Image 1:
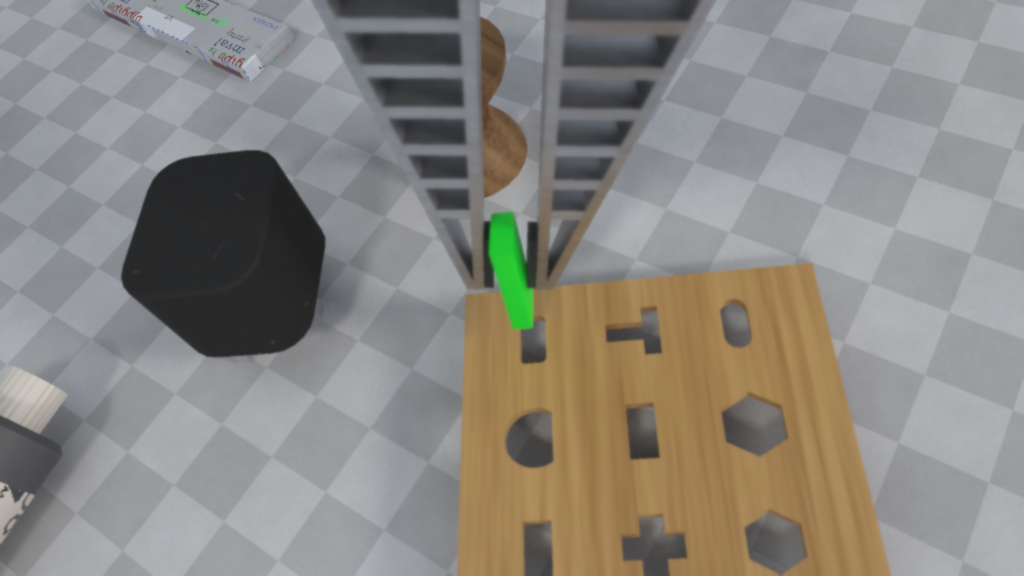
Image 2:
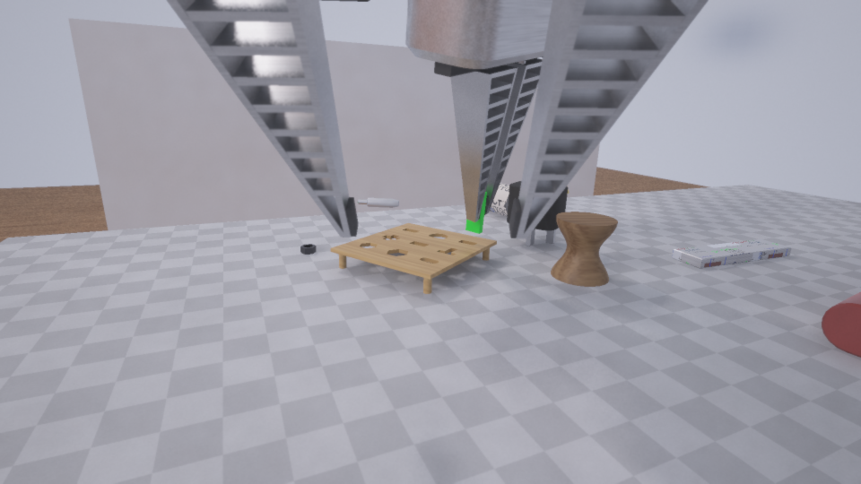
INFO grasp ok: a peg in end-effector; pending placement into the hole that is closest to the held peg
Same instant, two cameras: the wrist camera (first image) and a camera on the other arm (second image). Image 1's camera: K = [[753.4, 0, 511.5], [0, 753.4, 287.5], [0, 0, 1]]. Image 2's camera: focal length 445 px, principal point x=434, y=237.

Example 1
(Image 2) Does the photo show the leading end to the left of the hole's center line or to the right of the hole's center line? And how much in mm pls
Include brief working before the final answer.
Leading end at x=473, y=231, hole at x=467, y=242
Gap along the axis ≈ 8.9 mm
Pushed straight in, it lands at x=473, y=243
Its miss has a component of 5.5 px to the right
Scale that way ≈ 1.41 px/mm
Offset = 5.5 / 1.41 = 3.9 mm
=> right, 3.9 mm
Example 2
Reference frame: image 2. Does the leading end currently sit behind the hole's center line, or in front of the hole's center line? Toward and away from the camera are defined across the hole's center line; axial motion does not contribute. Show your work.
Image 2: leading end at x=473, y=231, hole at x=467, y=242
Image 1: leading end at x=522, y=308, hole at x=532, y=339
Let g be the gap along the axis, d the offset away from image 2's camera, and s the offset to the right in image 2
s ≈ 3.9 mm
In image 2 it looks 8.2 mm out along the axis: 0.96 g + 0.29 d = 8.2
In image 1 it looks -0.1 mm across the axis (right is positive): -0.97 d - 0.24 s = -0.1
Solving: g = 8.8 mm, d = -0.9 mm
=> in front
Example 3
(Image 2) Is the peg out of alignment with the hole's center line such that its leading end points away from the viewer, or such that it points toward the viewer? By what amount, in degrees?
away, 2°
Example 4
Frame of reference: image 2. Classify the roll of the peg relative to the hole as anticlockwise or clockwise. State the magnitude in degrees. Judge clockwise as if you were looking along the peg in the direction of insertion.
clockwise, 1°
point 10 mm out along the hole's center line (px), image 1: x=526, y=320
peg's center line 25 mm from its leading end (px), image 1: x=505, y=244
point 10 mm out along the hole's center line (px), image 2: x=468, y=229
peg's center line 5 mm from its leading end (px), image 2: x=474, y=224
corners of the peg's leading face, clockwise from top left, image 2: x=465, y=230, x=468, y=228, x=482, y=232, x=479, y=233
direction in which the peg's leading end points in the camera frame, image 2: [-0.08, 0.94, 0.32]
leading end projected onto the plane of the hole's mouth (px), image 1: x=528, y=326
